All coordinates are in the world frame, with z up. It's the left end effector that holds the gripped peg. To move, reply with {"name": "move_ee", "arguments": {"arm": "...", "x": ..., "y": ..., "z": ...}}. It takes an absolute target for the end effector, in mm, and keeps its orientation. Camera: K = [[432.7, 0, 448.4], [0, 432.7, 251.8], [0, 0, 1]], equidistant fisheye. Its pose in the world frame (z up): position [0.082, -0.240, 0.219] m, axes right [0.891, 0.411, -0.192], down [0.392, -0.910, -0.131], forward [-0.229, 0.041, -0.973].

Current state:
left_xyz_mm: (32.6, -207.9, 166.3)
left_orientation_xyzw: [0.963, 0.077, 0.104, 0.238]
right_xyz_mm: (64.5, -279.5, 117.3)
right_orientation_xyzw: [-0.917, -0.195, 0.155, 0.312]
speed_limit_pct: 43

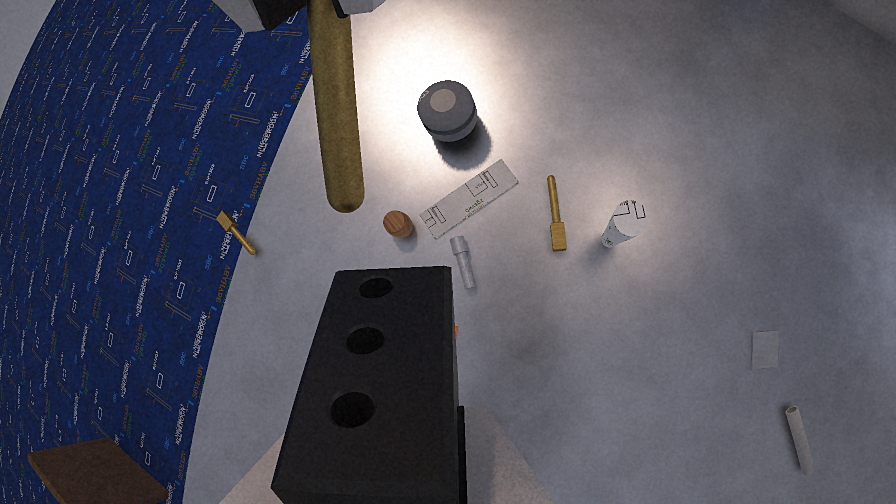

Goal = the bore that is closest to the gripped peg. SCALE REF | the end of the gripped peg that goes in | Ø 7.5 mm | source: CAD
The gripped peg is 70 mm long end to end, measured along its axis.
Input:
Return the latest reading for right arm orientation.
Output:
[-0.917, -0.195, 0.155, 0.312]
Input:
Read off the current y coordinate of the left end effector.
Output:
-207.9
